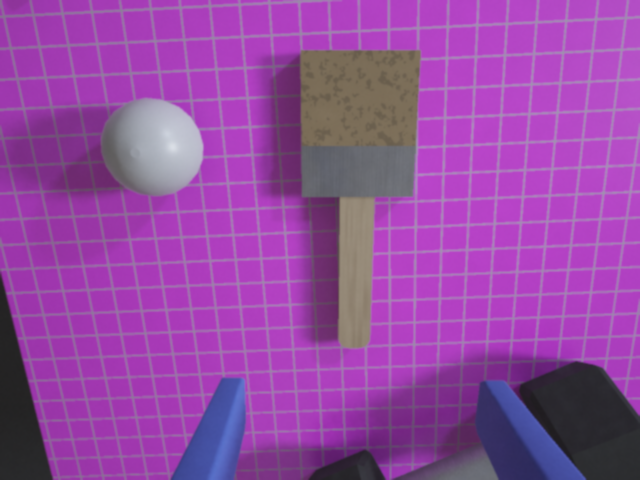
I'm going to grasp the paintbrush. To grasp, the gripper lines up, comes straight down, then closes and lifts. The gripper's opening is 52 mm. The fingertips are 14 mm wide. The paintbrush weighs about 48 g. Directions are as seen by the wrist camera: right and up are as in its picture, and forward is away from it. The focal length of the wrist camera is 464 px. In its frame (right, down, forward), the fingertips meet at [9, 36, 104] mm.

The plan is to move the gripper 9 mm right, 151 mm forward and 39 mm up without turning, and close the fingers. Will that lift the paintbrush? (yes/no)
yes

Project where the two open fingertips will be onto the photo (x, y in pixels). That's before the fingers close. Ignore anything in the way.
[305, 234] and [399, 235]
